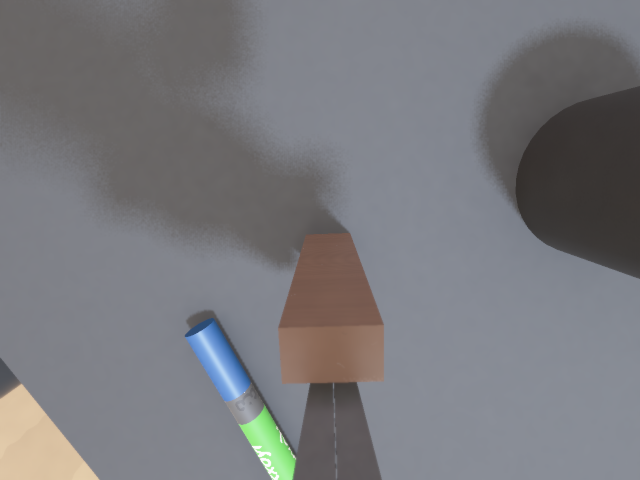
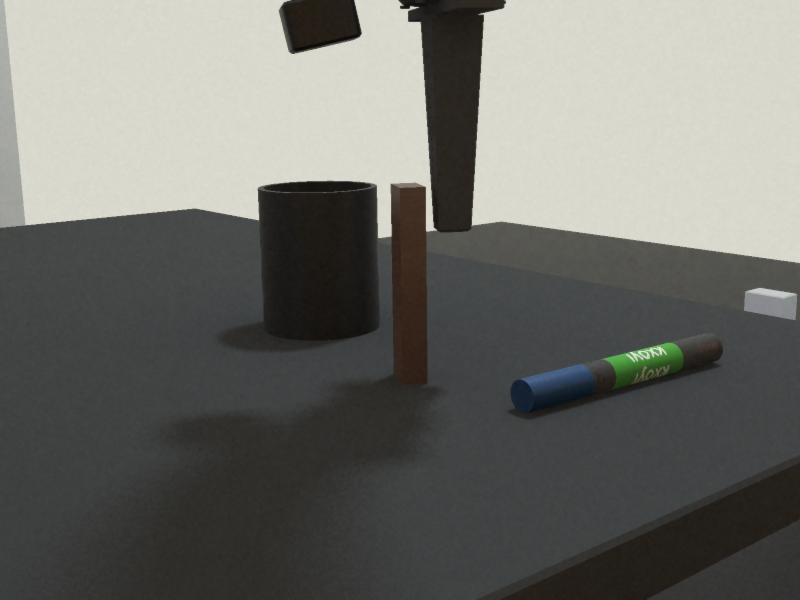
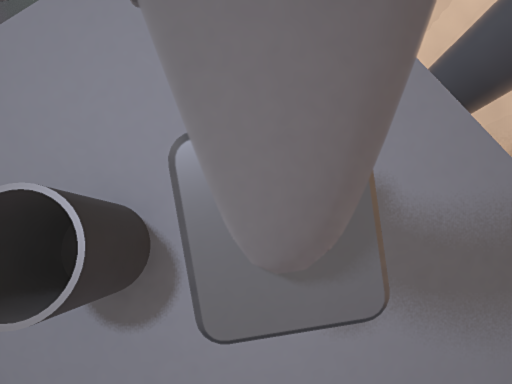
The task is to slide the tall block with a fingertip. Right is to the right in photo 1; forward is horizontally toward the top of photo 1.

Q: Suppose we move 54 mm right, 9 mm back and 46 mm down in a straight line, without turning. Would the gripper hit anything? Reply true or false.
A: false
